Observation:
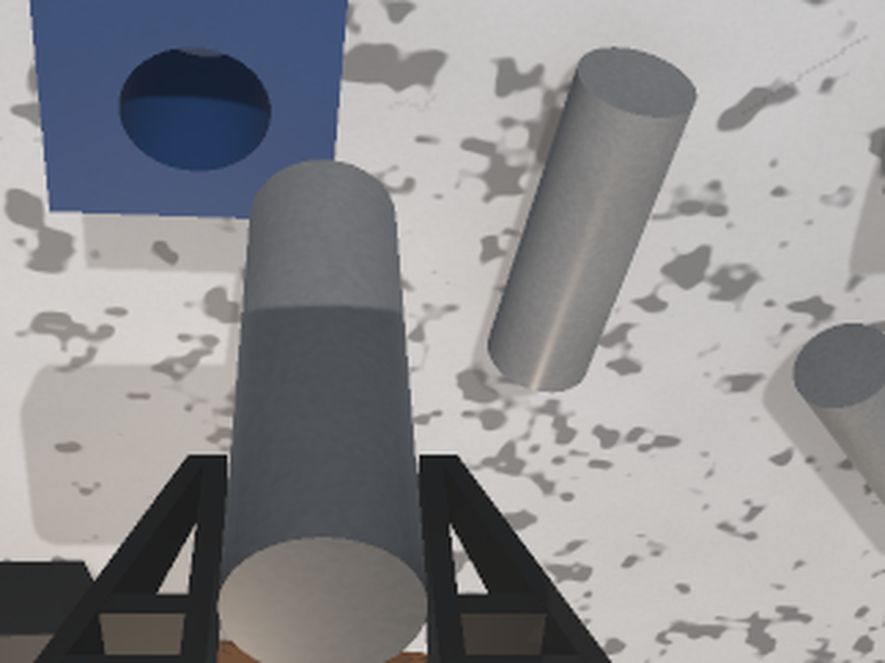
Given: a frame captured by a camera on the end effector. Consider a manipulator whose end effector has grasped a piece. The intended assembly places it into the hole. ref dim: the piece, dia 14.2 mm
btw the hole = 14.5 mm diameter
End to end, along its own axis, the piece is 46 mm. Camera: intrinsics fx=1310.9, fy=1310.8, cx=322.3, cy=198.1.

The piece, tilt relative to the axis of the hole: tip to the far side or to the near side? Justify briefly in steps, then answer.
If it were straight, the piece would be seen about 40° from end-on
It's seen about 35° from end-on
Its rear end leans 40 - 35 = 5° to the near side, so its tip points to the far side
So: Far side

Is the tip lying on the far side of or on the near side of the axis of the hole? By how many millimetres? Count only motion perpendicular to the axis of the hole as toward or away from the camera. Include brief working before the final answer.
Tip at (322, 221), hole at (195, 111)
Gap along the axis ≈ 5.3 mm
Pushed straight in, it lands at (322, 187)
Its miss has a component of 71.0 px to the far side
Scale that way ≈ 8.16 px/mm
Offset = 71.0 / 8.16 = 8.7 mm
So: Far side, 8.7 mm

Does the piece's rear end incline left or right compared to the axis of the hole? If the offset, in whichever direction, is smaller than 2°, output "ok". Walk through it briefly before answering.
Tip at (322, 221)
30 mm back along its center line: (322, 442)
If it were straight, that would be at (328, 467)
The difference has a component of 8.0 px left
At about 12.74 px/mm, that's 8.0 / 12.74 = 0.6 mm
Its rear end leans asin(0.6 / 30) = 1° that way, so its tip points right
So: ok

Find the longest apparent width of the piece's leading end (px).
146 px

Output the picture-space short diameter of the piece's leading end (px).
119 px

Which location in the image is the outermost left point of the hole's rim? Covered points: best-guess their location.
(118, 108)

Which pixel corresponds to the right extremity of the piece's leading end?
(395, 225)

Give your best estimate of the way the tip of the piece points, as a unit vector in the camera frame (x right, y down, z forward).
[0.00, -0.56, 0.83]

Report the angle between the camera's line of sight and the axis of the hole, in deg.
36°

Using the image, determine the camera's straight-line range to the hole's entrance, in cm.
12.6 cm
